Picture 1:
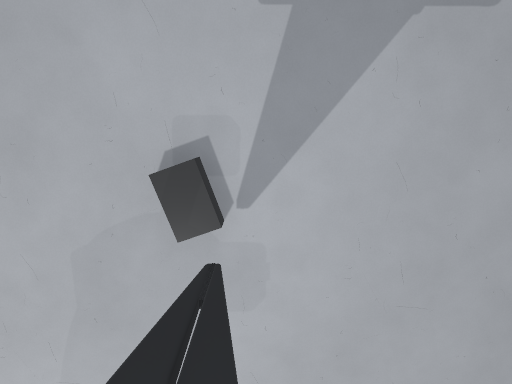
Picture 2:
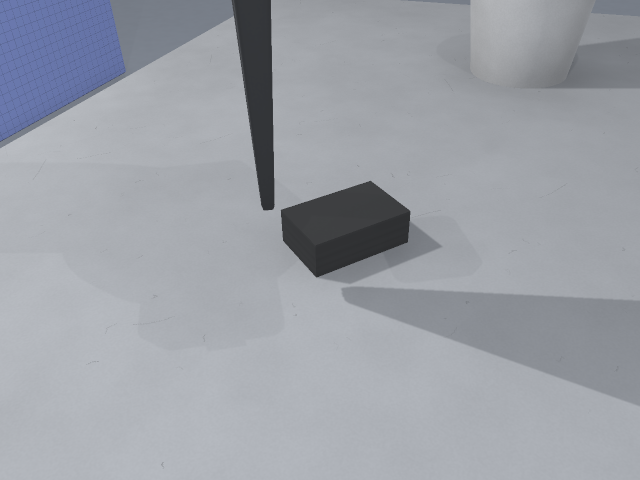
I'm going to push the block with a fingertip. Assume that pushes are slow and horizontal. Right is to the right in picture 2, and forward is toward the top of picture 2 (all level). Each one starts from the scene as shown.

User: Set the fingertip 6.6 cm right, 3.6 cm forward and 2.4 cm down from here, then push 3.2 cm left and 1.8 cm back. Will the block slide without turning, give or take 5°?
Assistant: No.

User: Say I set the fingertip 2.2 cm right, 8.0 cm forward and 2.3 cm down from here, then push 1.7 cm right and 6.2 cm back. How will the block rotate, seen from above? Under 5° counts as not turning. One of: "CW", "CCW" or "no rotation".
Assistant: CW

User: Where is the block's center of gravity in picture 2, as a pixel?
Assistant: (345, 226)

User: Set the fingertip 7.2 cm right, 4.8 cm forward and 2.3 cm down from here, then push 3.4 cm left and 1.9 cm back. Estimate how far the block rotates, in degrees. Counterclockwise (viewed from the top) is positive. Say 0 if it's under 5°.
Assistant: 0

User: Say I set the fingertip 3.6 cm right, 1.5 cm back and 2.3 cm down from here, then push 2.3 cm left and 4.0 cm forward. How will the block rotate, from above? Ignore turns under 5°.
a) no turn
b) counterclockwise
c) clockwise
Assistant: c

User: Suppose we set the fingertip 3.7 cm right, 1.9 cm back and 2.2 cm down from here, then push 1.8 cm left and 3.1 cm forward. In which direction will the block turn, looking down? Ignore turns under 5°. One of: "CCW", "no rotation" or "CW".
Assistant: CW

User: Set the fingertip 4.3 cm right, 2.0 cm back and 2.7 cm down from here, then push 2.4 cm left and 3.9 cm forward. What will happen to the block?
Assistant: It slides, and turns clockwise by about 35° (seen from above).

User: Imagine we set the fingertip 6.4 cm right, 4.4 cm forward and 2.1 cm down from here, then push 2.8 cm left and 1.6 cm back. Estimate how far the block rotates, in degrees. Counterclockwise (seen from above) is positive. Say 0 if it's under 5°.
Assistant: 0

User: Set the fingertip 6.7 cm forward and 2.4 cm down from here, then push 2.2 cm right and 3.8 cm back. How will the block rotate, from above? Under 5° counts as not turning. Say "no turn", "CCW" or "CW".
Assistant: no turn
